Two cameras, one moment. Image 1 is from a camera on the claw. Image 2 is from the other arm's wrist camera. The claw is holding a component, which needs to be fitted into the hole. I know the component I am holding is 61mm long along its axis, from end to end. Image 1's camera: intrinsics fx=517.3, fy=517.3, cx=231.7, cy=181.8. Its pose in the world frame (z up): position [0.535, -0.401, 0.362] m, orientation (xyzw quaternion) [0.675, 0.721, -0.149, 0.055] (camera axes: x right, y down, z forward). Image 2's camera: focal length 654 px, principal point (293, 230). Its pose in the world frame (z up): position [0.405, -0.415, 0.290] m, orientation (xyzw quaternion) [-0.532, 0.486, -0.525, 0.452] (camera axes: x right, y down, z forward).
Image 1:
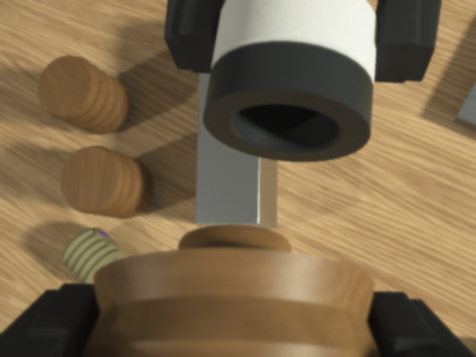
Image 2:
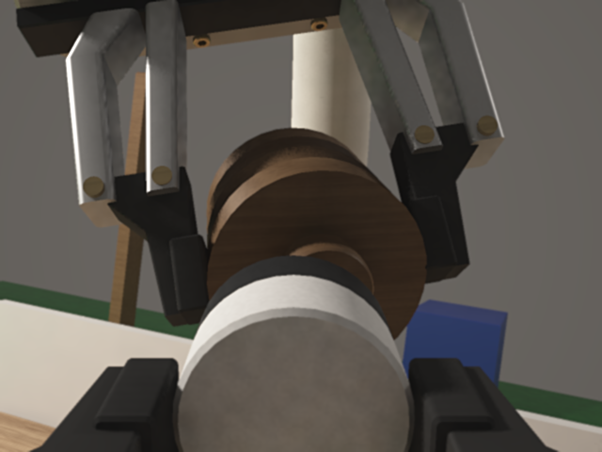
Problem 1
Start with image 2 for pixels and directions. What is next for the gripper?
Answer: Swing the component's tail end 7° right and 6° away from the camera, pivoting on its tip. Move the component 6.5 mm left. Then guide it straight in.
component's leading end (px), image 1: (234, 243)
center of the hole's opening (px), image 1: (284, 130)
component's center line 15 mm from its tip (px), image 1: (232, 329)
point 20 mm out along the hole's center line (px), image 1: (272, 231)
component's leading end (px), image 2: (325, 295)
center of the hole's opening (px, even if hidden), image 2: (293, 347)
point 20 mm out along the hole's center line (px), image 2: (293, 304)
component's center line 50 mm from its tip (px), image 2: (294, 217)
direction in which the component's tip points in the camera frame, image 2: [0.13, 0.33, -0.94]
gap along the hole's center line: 23.0 mm
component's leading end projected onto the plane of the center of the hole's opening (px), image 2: (332, 342)
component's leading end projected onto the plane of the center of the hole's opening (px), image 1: (251, 126)
